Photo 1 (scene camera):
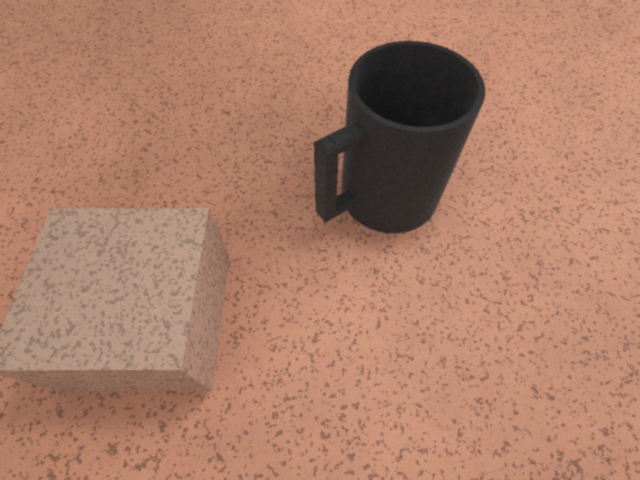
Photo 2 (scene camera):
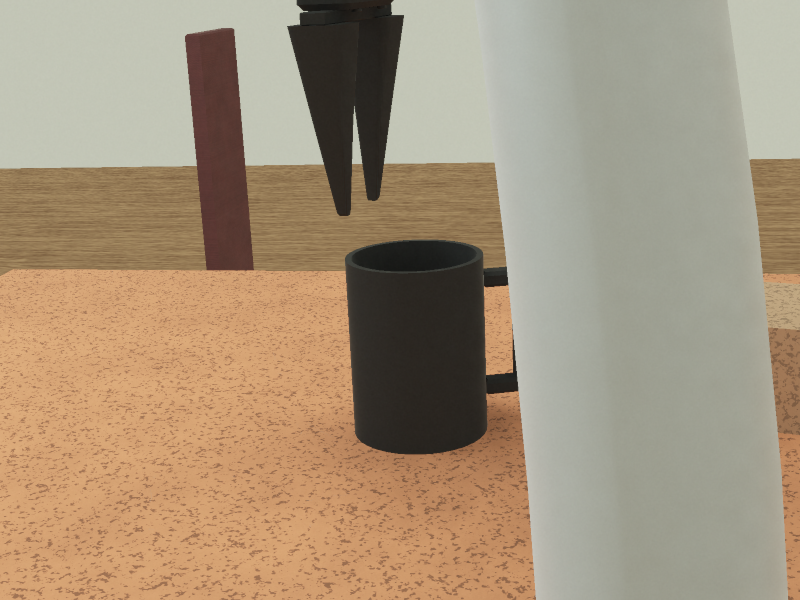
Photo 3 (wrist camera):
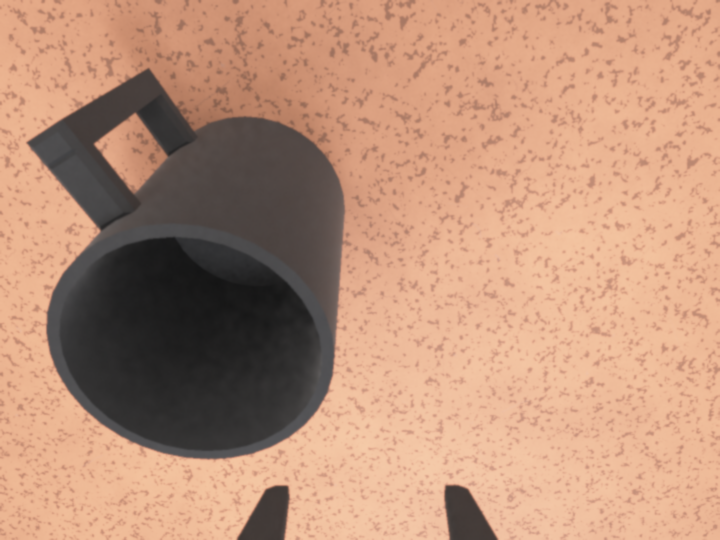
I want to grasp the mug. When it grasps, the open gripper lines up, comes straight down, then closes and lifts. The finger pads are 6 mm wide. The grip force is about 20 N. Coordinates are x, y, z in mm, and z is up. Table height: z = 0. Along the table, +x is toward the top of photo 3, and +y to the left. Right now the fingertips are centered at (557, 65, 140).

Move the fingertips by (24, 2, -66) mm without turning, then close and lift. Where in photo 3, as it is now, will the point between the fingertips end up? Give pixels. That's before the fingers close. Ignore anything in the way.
(360, 262)

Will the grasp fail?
No.
